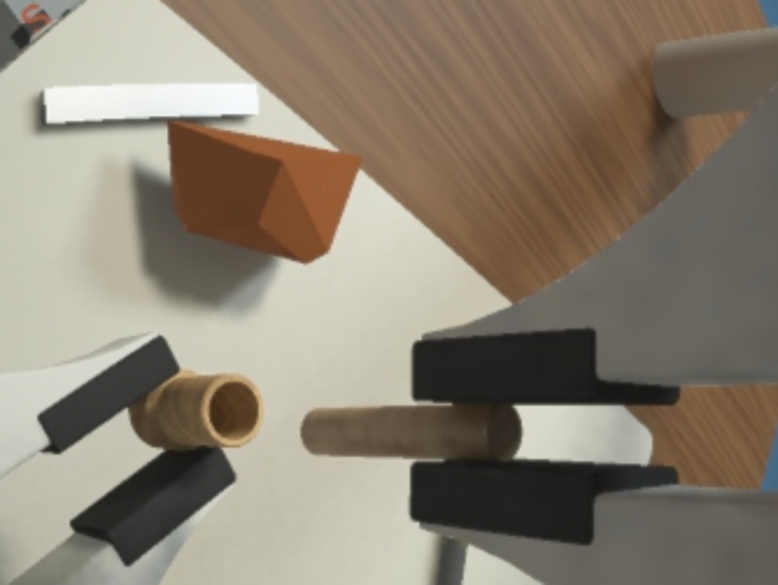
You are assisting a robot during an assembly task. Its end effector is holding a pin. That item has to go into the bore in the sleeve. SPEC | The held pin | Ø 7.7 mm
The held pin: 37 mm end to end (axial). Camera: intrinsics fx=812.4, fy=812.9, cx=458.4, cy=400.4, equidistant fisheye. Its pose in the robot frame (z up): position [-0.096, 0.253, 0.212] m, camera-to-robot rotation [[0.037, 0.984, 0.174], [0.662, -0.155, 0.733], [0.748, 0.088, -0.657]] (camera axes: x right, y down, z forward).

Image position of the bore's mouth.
[234, 410]

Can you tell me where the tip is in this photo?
[319, 432]

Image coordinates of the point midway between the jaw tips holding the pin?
[461, 431]

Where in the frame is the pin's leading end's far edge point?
[336, 432]

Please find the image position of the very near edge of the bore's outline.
[208, 409]

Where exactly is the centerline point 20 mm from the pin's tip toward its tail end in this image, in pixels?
[408, 432]

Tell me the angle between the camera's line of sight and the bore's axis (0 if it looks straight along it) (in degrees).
30

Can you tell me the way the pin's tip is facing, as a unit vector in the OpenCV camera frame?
[-0.76, 0.03, 0.65]

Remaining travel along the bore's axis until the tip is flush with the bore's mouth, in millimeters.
17 mm

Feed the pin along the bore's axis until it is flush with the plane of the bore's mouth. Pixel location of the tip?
[262, 429]

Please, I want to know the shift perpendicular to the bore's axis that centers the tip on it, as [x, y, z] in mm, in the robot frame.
[-4.2, -5.2, -0.6]

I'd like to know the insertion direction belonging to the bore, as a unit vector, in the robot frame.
[0.10, 0.03, -0.99]

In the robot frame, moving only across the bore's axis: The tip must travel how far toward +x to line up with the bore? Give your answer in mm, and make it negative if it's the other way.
-4

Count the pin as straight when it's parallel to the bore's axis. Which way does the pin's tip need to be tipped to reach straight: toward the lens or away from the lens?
Away from the lens, by 3°.

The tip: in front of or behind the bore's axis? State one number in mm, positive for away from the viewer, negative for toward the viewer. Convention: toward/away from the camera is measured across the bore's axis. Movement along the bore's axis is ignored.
6

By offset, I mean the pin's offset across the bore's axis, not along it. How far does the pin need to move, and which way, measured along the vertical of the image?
3 mm toward the top

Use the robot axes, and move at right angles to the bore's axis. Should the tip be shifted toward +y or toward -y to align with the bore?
-y

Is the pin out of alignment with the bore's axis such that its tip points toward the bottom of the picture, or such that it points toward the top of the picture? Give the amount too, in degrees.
2 degrees down

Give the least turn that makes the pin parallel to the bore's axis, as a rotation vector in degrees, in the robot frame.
[4, 1, 0]
